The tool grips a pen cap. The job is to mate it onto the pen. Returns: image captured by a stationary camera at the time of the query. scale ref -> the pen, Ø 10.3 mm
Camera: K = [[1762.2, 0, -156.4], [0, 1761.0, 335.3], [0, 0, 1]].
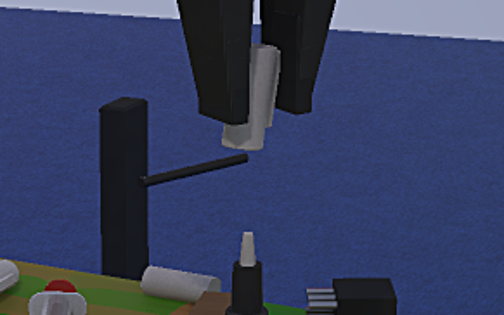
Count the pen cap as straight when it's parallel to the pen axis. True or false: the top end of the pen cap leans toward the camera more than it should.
False
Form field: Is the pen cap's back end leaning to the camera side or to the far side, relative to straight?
The back end leans 5° to the far side.
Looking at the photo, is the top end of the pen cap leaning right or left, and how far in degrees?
Right, 7°
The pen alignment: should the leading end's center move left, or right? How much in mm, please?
Right, 2.4 mm
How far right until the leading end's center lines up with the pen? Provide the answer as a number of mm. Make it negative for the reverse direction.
2.4
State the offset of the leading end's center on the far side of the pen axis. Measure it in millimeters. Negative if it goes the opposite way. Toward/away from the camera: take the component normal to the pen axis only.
5.2
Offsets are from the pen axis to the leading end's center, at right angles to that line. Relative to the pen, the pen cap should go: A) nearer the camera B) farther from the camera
A
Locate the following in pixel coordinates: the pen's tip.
(248, 233)
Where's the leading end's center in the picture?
(241, 146)
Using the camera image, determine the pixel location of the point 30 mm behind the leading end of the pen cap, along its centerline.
(255, 52)
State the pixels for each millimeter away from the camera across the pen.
1.0
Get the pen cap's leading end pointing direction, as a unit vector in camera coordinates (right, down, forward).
[-0.07, 0.95, 0.29]
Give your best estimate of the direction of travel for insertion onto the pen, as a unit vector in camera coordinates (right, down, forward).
[0.06, 0.93, 0.35]
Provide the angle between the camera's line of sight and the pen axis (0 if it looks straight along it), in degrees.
72 deg
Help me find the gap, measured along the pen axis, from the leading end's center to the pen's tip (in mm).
27.3 mm
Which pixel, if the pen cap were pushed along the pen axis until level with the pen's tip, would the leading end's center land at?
(240, 228)
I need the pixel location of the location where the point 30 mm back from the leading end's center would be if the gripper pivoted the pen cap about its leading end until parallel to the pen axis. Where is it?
(243, 53)
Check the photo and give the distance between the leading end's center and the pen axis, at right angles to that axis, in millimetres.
5.7 mm
